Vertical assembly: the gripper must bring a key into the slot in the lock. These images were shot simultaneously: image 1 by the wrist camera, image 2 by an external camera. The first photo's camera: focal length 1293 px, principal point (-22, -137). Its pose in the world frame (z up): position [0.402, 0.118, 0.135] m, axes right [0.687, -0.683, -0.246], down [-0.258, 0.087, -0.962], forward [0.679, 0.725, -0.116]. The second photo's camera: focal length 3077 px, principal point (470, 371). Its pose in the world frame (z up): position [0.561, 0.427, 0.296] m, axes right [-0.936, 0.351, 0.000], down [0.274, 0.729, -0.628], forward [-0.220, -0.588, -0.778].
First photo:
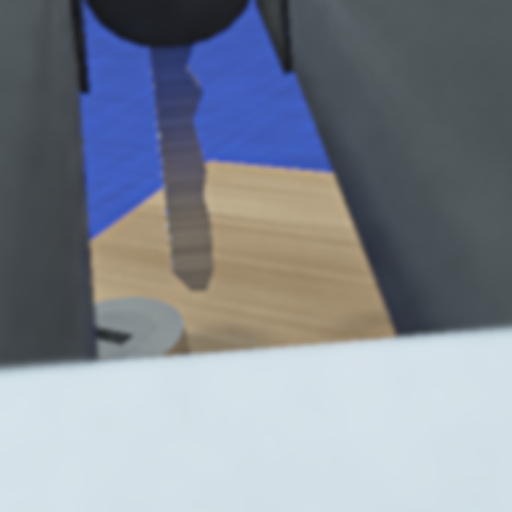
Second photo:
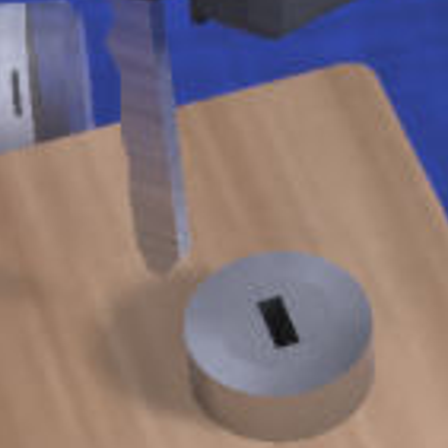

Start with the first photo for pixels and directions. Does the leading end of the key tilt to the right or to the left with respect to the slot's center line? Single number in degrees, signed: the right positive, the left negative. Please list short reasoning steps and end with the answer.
Leading end at (198, 286)
30 mm back along its center line: (177, 72)
If it were straight, that would be at (143, 63)
The difference has a component of 28.6 px to the right
At about 8.2 px/mm, that's 28.6 / 8.2 = 3.5 mm
Its back end leans asin(3.5 / 30) = 7° that way, so its leading end points to the left
Final answer: -7
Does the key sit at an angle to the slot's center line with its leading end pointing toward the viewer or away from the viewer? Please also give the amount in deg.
9° away
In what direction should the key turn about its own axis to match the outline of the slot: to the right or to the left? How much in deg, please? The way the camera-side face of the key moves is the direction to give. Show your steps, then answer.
Across its leading end, its midline runs from (191, 286) to (205, 285)
Matched to the slot, that would run from (192, 283) to (204, 288)
So it's rolled about 41° to the right
Final answer: 41° left
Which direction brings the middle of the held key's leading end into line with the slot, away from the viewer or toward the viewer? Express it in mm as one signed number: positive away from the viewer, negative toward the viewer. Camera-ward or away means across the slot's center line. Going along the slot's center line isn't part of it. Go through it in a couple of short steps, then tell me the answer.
The first photo: leading end at (198, 286), slot at (108, 335)
The second photo: leading end at (162, 268), slot at (278, 322)
Let g be the gap along the axis, d the offset away from the first photo's camera, and s the offset to the right in the first photo
s ≈ 12.6 mm
In the first photo it looks 3.1 mm out along the axis: 0.89 g + 0.46 d - 0.02 s = 3.1
In the second photo it looks 6.4 mm out along the axis: 0.64 g - 0.66 d + 0.39 s = 6.4
Solving: g = 3.3 mm, d = 0.9 mm
Final answer: -0.9
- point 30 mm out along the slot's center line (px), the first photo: (51, 113)
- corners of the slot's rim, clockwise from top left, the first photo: (82, 336), (95, 326), (135, 335), (122, 346)
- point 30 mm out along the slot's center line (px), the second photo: (262, 119)
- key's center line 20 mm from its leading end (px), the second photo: (142, 107)
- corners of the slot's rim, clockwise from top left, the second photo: (255, 302), (280, 295), (301, 342), (276, 349)
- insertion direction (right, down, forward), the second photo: [0.00, 0.63, 0.78]
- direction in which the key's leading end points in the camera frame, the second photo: [0.04, 0.77, 0.64]
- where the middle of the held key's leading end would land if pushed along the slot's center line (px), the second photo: (165, 289)
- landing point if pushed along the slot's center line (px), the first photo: (204, 309)
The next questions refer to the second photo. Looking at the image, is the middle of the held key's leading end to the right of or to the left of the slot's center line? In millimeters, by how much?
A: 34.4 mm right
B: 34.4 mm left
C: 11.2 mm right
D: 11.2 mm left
D
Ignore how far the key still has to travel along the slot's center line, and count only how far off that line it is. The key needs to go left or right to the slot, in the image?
Right
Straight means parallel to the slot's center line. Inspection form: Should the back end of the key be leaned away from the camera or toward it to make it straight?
The back end should be leaned 12° toward the camera.
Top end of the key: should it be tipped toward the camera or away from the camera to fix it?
toward
